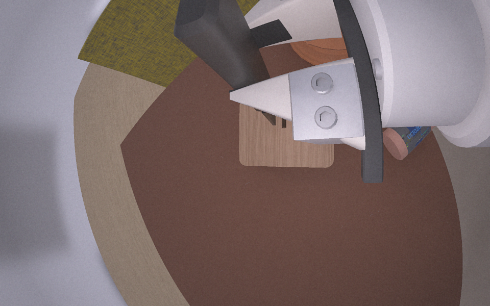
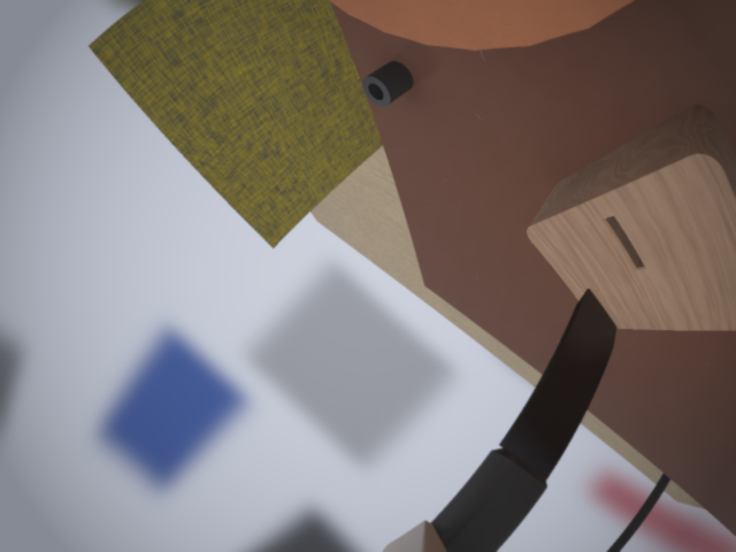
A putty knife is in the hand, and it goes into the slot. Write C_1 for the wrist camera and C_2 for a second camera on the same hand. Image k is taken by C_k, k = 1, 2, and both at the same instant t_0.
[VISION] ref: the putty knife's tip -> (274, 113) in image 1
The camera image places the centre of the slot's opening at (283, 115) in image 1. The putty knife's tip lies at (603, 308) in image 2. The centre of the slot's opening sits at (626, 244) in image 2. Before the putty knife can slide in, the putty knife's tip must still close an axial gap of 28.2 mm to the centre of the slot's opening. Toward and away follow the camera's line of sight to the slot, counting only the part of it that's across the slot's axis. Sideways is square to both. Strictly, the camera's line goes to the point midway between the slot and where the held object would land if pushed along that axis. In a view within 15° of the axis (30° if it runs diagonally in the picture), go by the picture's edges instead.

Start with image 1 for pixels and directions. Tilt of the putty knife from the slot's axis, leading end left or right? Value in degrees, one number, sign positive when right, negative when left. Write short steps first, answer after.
Leading end at (274, 113)
50 mm back along its center line: (265, 97)
If it were straight, that would be at (254, 97)
The difference has a component of 10.9 px right
At about 1.5 px/mm, that's 10.9 / 1.5 = 7.3 mm
Its rear end leans asin(7.3 / 50) = 8° that way, so its leading end points left
Answer: -8

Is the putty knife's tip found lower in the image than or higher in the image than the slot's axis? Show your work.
Leading end at (274, 113), slot at (283, 115)
Gap along the axis ≈ 28.2 mm
Pushed straight in, it lands at (281, 119)
Its miss has a component of 3.9 px down in the image
Scale that way ≈ 0.94 px/mm
Offset = 3.9 / 0.94 = 4.1 mm
Answer: Lower

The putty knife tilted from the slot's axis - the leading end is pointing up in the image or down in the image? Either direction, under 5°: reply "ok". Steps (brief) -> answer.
Leading end at (274, 113)
50 mm back along its center line: (265, 97)
If it were straight, that would be at (254, 97)
The difference has a component of 0.9 px down in the image
At about 1.48 px/mm, that's 0.9 / 1.48 = 0.6 mm
Its rear end leans asin(0.6 / 50) = 1° that way, so its leading end points up in the image
Answer: ok

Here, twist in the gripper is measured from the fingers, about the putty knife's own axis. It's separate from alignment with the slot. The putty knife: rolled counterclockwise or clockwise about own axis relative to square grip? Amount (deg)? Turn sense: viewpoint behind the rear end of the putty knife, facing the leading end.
0°

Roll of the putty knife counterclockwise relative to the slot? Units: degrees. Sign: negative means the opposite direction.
2
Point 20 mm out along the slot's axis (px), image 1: (278, 110)
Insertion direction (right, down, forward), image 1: [0.41, 0.01, 0.91]
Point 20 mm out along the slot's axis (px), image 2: (610, 282)
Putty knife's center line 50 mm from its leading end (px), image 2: (540, 439)
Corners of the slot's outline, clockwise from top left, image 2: (604, 219), (613, 216), (644, 267), (636, 269)
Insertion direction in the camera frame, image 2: [0.68, -0.72, 0.15]
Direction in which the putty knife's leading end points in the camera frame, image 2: [0.65, -0.71, 0.29]
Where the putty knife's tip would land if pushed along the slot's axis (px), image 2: (627, 252)
